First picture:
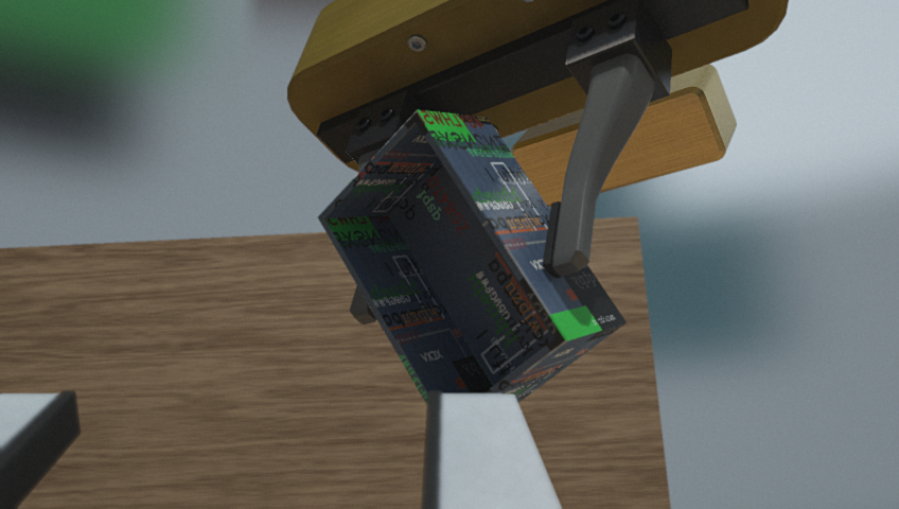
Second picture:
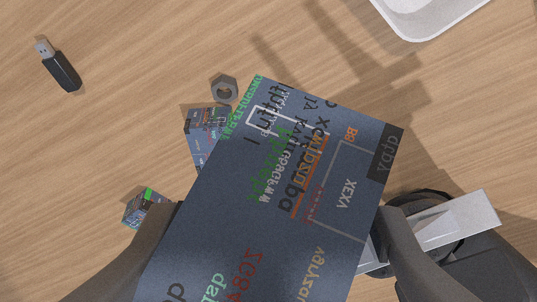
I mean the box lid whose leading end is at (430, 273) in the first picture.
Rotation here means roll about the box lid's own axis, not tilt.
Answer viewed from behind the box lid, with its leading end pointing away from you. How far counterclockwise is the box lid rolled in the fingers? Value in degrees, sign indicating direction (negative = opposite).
-23
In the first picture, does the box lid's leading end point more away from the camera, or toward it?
toward
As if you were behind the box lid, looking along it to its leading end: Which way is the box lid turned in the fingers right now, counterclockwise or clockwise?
clockwise
